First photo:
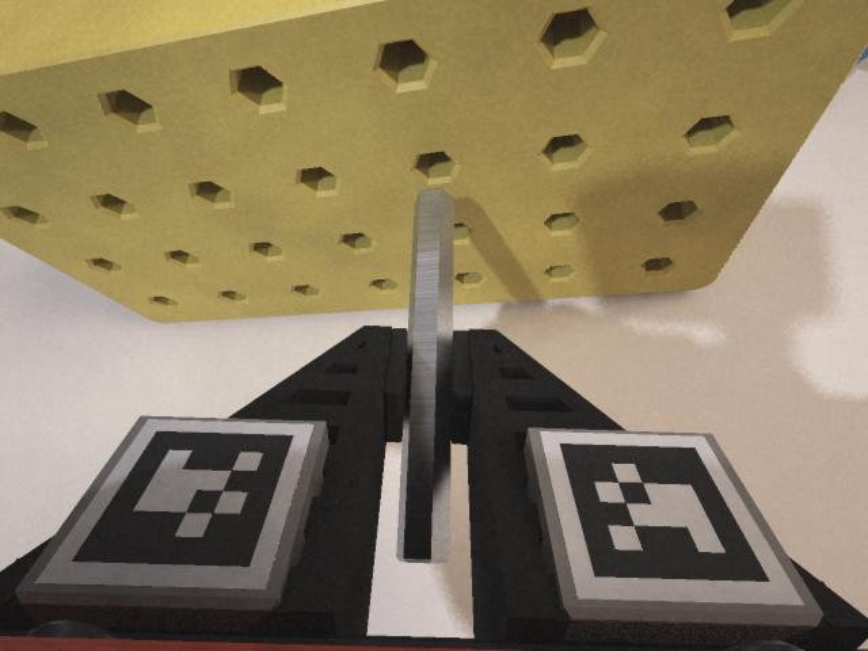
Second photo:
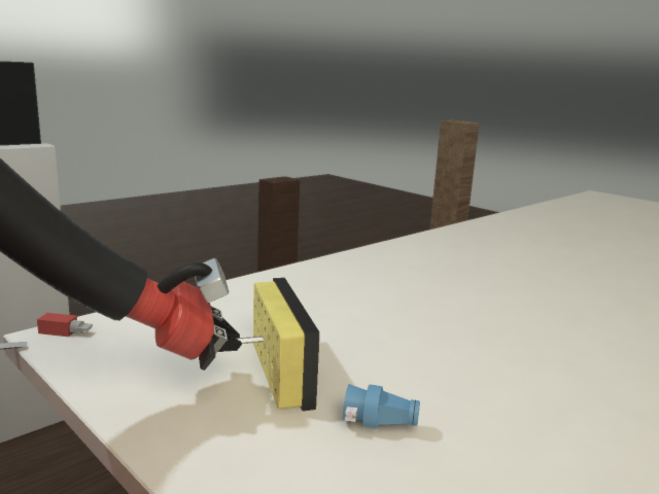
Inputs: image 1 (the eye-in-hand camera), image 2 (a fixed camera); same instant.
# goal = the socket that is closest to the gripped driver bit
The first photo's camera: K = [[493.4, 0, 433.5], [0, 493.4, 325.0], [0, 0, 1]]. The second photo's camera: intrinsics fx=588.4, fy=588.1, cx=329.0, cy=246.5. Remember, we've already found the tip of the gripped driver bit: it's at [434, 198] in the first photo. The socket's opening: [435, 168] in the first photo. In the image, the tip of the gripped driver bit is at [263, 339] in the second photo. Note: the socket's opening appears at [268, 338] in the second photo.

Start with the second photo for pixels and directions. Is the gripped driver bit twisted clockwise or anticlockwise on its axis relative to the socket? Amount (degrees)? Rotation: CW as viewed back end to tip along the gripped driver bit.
0°
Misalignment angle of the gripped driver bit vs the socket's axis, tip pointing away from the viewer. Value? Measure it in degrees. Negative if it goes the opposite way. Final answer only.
0
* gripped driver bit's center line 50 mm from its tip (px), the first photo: [424, 504]
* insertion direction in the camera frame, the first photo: [0.03, -0.92, 0.39]
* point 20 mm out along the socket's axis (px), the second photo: [251, 340]
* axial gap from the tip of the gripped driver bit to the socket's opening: 6.4 mm
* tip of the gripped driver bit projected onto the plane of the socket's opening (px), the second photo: [268, 338]
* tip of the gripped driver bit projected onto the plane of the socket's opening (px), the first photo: [435, 168]
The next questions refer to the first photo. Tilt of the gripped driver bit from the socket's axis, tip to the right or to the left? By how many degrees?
0°
